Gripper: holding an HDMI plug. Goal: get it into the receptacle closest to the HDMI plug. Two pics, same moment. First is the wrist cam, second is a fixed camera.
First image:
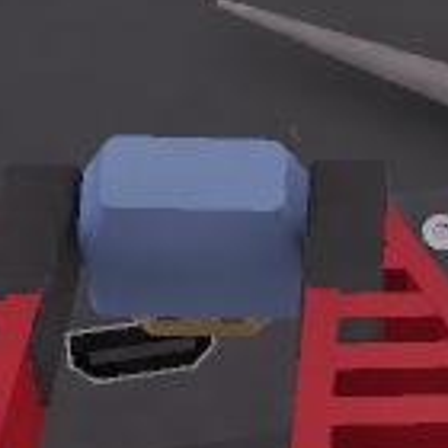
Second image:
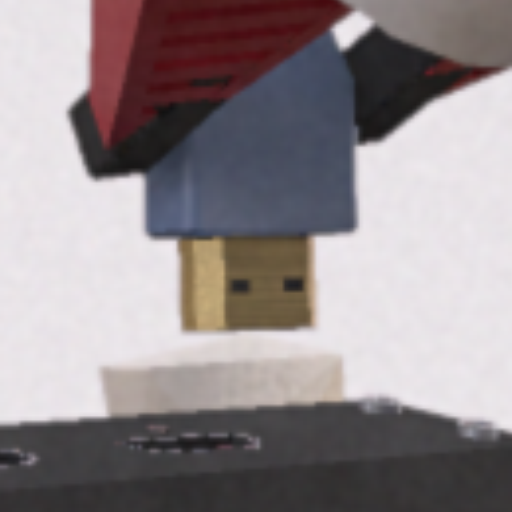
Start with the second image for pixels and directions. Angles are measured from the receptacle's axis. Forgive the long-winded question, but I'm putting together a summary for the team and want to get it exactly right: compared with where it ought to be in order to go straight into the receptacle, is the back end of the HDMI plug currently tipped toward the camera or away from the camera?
Away

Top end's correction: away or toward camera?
toward

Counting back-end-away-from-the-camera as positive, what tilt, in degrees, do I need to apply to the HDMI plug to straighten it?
-8 degrees

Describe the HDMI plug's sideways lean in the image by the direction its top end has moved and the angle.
Left, 7°

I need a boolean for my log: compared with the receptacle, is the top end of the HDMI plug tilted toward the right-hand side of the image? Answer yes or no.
no

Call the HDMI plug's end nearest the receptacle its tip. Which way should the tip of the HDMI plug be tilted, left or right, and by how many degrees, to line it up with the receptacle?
Left, 7 degrees

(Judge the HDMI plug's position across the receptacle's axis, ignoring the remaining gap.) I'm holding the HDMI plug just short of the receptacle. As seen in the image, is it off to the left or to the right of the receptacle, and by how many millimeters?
To the right, 5 mm

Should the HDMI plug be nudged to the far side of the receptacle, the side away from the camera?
No

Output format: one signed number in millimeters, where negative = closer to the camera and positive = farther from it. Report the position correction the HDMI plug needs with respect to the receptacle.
-5

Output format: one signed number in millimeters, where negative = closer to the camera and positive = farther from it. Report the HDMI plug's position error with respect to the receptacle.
5
